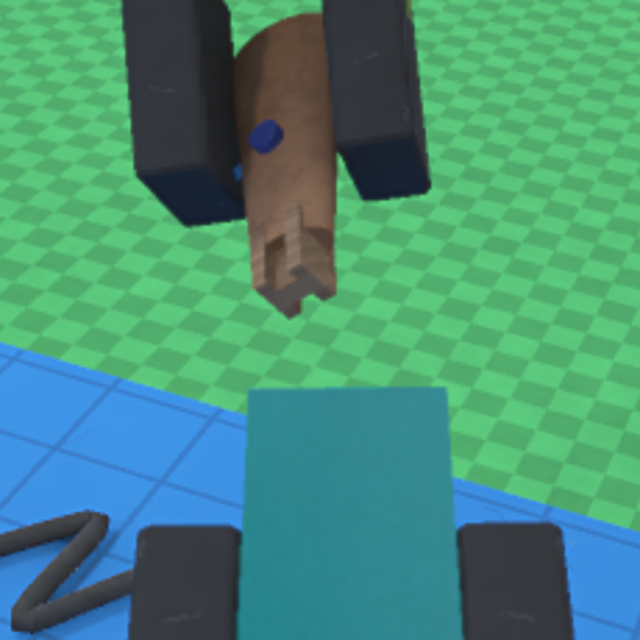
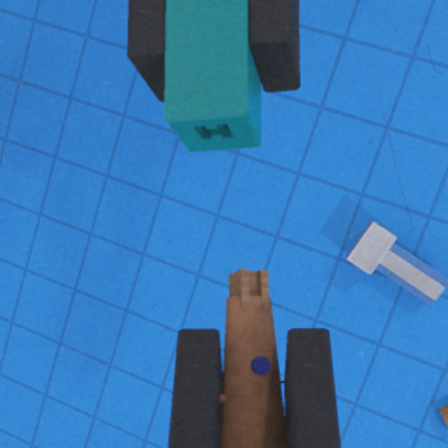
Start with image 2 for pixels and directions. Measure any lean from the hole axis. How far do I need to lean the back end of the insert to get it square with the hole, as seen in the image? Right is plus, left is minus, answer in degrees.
-2°
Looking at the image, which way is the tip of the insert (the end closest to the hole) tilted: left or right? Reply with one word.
left
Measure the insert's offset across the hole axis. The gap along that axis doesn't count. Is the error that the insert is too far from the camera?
Yes
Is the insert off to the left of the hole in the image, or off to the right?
It's off to the right.
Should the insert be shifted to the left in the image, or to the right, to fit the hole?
It should be shifted to the left.
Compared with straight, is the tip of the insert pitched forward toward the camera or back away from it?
The tip is pitched back away from the camera.
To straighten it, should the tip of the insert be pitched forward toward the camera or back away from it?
The tip should be pitched forward toward the camera.
